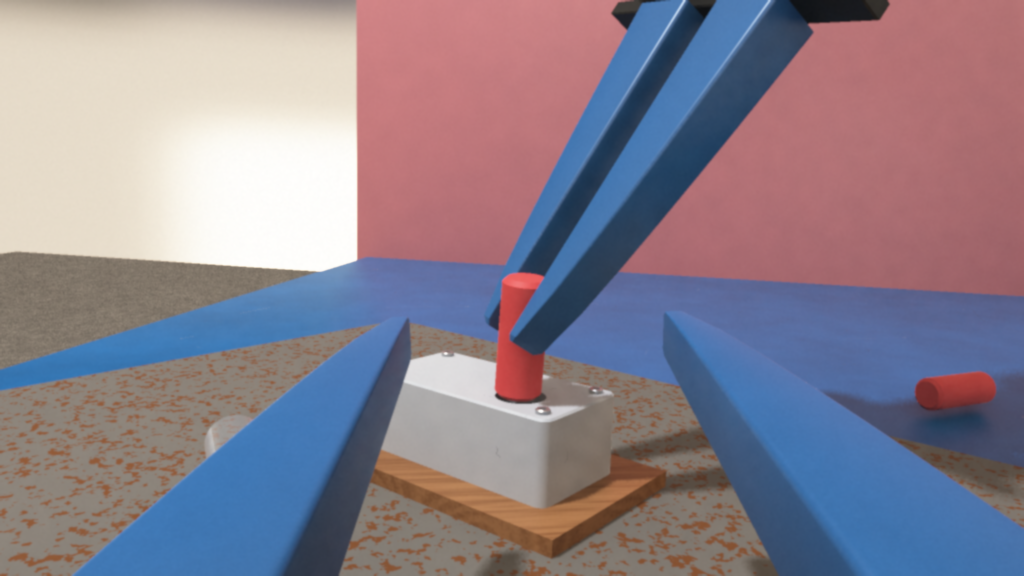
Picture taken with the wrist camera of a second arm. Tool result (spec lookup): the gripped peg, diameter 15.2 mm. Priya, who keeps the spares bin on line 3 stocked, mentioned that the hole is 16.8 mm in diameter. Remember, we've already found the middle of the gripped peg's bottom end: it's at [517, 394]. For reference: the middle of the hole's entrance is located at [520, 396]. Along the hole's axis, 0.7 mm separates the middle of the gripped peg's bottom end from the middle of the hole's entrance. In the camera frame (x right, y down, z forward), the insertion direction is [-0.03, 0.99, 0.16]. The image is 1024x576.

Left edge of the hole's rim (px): [494, 395]
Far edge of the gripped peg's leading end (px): [518, 387]
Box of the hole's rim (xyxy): [494, 388, 546, 404]
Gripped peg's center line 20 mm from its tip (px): [522, 335]
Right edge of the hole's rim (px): [546, 397]
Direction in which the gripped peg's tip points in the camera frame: [-0.07, 0.97, 0.25]
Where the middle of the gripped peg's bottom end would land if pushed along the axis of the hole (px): [517, 396]
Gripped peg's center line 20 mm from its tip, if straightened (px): [519, 333]

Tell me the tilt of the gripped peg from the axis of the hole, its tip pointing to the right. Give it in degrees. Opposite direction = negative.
-2

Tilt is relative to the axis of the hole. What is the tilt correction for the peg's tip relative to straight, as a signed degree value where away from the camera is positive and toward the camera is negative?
-5°

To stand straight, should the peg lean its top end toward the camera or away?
away
